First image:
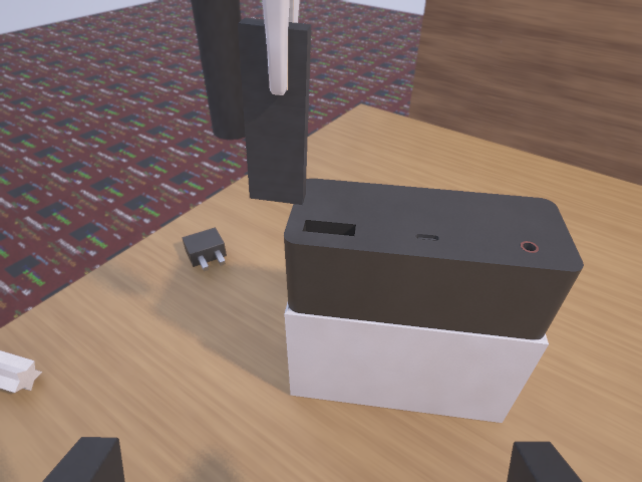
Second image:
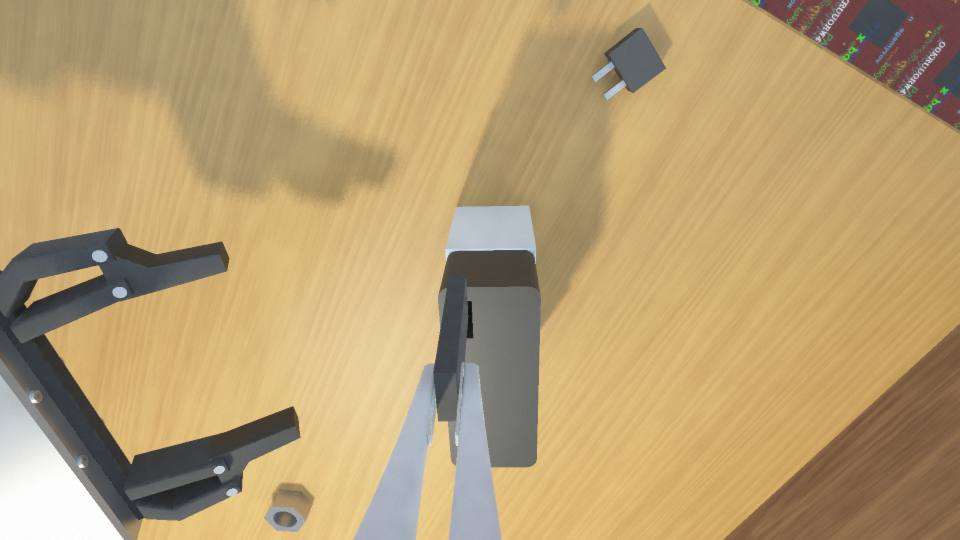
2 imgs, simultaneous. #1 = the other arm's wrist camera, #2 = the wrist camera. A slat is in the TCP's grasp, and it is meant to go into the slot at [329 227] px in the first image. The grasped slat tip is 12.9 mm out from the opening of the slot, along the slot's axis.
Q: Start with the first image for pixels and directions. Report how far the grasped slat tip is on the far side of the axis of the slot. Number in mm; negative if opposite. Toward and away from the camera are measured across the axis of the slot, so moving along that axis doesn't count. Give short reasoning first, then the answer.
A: The first image: tip at (277, 196), slot at (329, 227)
The second image: tip at (458, 296), slot at (464, 320)
Let g be the gap along the axis, d the offset away from the first image's camera, and s the offset to the right in the first image
s ≈ -19.4 mm
In the first image it looks 11.0 mm out along the axis: 0.78 g + 0.63 d + 0.05 s = 11.0
In the second image it looks -3.5 mm across the axis (right is positive): 0.94 d + 0.33 s = -3.5
Solving: g = 12.9 mm, d = 3.1 mm
So: 3.1
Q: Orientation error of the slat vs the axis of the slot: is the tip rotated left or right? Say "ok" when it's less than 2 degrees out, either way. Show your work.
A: Tip at (277, 196)
30 mm back along its center line: (276, 120)
If it were straight, that would be at (272, 120)
The difference has a component of 4.2 px right
At about 3.07 px/mm, that's 4.2 / 3.07 = 1.4 mm
Its back end leans asin(1.4 / 30) = 3° that way, so its tip points left
So: Left
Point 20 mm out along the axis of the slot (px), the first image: (330, 184)
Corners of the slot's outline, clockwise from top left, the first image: (305, 219), (356, 224), (354, 236), (302, 231)
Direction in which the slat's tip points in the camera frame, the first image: [-0.06, 0.76, 0.65]
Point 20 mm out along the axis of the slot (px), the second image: (461, 345)
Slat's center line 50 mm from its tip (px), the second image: (449, 378)
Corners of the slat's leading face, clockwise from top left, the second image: (448, 275), (466, 275), (468, 316), (451, 316)
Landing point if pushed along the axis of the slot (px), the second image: (461, 281)
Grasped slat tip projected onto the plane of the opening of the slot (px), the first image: (279, 223)
